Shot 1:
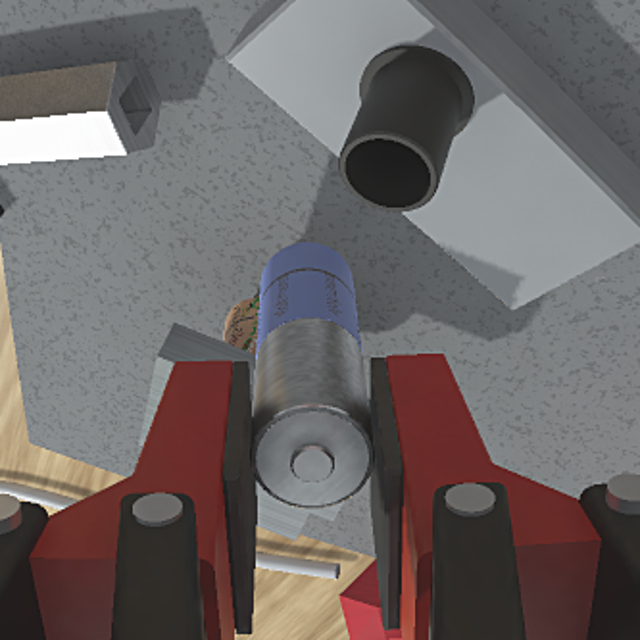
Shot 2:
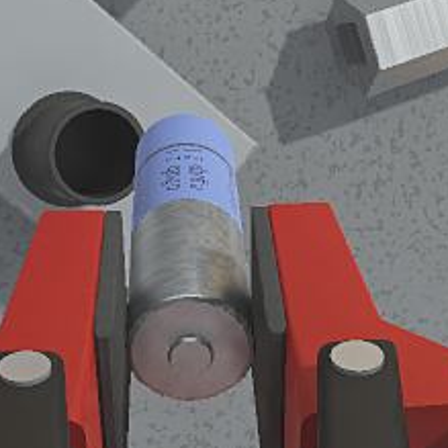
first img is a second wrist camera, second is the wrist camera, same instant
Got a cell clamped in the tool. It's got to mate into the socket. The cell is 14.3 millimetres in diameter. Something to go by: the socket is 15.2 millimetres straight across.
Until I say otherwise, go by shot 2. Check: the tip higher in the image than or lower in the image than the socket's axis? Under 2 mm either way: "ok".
ok
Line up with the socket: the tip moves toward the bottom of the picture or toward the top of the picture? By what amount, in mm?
0 mm
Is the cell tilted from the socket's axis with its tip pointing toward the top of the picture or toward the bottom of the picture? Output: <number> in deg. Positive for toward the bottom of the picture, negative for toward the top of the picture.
-23
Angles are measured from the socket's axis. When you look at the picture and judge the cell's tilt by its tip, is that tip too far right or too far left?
The tip is too far right.
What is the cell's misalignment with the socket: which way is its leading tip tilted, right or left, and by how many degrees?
Right, 16 degrees
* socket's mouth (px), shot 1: (387, 174)
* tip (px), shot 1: (306, 284)
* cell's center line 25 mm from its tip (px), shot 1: (309, 359)
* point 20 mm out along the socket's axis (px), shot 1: (358, 252)
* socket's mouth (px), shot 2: (98, 153)
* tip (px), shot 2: (184, 157)
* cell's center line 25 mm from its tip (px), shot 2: (187, 240)
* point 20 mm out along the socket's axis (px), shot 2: (129, 158)
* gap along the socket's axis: 29 mm
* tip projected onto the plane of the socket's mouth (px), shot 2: (132, 151)
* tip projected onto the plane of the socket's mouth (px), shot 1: (354, 169)
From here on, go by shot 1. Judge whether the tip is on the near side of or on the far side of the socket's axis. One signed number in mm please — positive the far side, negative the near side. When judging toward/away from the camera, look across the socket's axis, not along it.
2
